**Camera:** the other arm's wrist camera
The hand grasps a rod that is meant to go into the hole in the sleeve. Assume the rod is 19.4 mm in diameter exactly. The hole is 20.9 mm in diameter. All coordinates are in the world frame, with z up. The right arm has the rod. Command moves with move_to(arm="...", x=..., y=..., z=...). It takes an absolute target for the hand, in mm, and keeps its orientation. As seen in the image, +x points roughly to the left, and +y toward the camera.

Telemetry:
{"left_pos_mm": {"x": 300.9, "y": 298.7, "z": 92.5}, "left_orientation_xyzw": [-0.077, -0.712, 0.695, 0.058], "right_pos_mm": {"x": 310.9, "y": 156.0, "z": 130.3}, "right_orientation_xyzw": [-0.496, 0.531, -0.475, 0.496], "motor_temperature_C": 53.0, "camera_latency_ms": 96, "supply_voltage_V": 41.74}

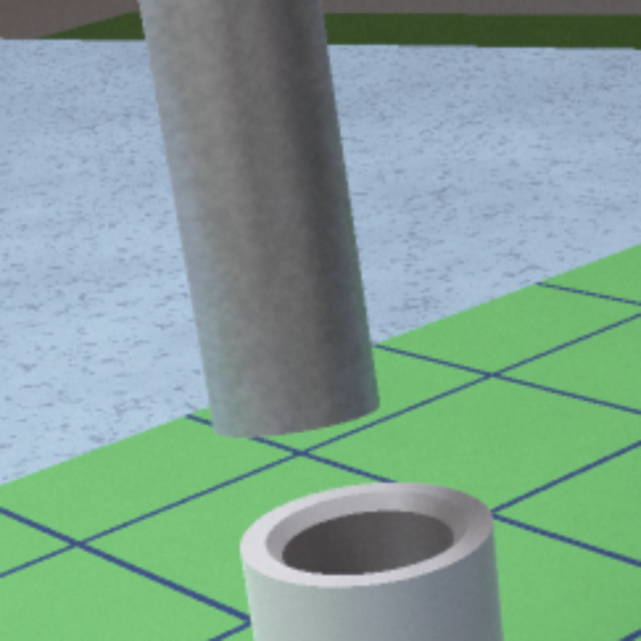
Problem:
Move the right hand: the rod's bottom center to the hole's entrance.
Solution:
move_to(arm="right", x=304.3, y=154.1, z=114.0)
